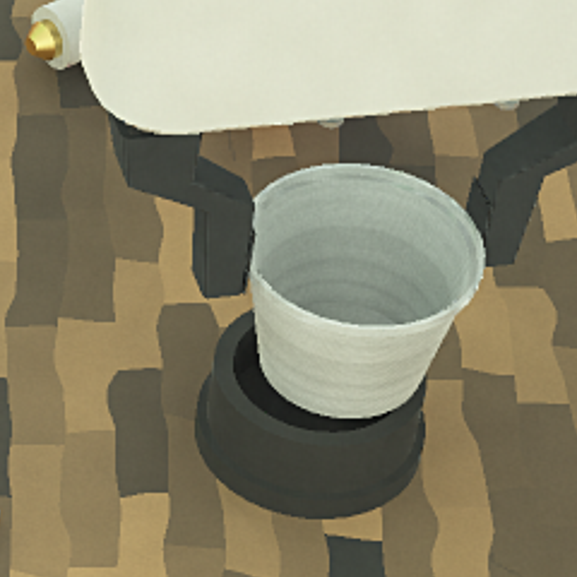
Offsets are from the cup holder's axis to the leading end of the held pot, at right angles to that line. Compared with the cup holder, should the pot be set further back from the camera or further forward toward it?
Further forward
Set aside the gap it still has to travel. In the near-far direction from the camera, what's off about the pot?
It's too far from the camera.
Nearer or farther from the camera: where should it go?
nearer
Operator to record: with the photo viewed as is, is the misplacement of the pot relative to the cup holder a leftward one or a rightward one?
Rightward
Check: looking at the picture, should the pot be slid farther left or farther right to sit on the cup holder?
Farther left
